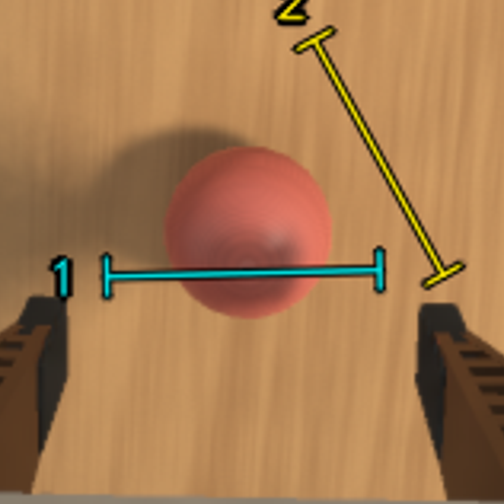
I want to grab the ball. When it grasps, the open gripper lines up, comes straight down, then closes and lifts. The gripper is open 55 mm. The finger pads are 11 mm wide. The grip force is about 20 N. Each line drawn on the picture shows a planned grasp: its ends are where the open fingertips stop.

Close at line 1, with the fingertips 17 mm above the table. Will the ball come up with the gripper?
Yes.
